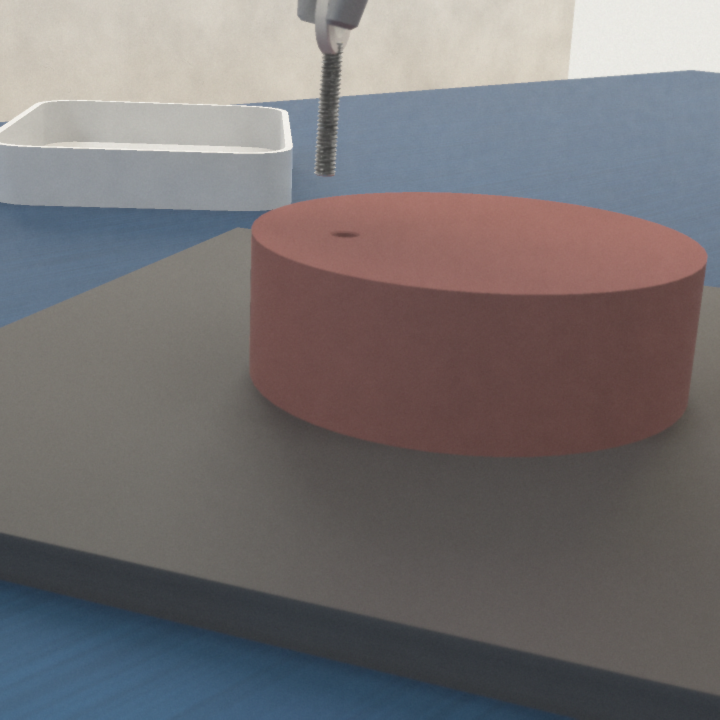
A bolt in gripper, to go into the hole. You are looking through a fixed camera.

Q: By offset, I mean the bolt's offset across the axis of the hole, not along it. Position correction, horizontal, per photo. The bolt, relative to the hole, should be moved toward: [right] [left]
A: Right
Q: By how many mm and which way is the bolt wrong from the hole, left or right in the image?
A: 4.2 mm left
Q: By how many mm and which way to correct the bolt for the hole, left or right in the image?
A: 4.2 mm right
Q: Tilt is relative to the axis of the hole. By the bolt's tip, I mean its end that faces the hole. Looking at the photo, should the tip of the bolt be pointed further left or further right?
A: It should be pointed further right.
